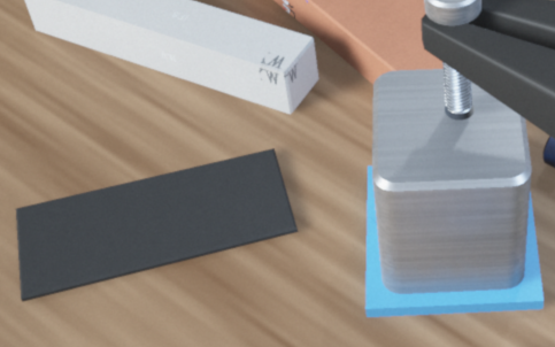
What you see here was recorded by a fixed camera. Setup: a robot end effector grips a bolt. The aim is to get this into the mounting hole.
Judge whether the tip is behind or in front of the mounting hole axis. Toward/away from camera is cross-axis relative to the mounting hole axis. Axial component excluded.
in front
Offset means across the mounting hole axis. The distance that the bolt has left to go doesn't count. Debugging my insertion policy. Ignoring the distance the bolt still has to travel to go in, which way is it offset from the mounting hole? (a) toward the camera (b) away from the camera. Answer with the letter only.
a
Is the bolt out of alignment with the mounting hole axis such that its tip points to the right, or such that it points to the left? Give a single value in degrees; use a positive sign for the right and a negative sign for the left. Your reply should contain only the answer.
2.3
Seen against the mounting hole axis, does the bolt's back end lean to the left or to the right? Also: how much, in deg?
left, 2.3°
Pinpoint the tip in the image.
[459, 104]
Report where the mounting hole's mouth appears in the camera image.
[459, 109]
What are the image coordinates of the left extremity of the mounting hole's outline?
[444, 109]
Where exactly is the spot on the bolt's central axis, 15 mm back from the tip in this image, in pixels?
[456, 53]
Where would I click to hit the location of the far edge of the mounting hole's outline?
[459, 98]
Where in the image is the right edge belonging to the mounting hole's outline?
[474, 109]
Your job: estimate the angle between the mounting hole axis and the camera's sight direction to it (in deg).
45.0°
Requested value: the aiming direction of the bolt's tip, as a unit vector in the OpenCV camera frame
[0.03, 0.71, 0.70]
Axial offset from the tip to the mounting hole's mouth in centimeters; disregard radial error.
0.27 cm
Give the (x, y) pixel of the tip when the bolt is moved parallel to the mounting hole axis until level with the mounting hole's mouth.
[459, 113]
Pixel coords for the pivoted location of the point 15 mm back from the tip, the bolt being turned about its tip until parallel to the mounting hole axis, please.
[458, 53]
